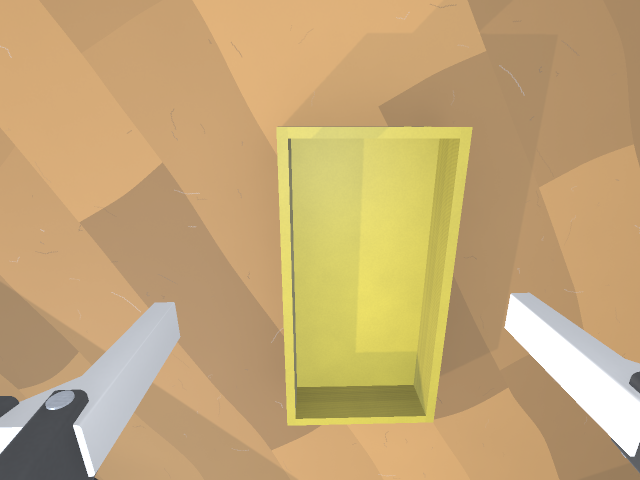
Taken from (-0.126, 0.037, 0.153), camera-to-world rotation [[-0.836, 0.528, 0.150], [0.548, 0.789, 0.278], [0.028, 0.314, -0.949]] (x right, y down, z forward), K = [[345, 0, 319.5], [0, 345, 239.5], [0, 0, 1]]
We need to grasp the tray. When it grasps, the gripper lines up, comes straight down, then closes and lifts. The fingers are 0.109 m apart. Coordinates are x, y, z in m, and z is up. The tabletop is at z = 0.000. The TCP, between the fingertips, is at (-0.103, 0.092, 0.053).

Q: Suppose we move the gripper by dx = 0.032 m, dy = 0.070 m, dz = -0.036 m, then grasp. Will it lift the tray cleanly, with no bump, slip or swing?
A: Yes

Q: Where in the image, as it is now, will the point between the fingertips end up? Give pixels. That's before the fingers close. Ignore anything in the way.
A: (357, 412)

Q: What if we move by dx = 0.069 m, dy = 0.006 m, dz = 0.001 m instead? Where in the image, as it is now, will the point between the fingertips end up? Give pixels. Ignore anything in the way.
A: (191, 424)

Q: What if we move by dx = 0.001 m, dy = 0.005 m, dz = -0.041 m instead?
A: (339, 277)

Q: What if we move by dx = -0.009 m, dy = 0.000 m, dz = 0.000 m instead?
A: (368, 301)

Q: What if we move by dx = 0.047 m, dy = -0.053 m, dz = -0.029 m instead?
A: (162, 237)

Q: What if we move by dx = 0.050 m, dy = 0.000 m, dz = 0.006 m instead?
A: (220, 398)

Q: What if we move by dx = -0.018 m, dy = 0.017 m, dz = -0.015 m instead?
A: (404, 304)
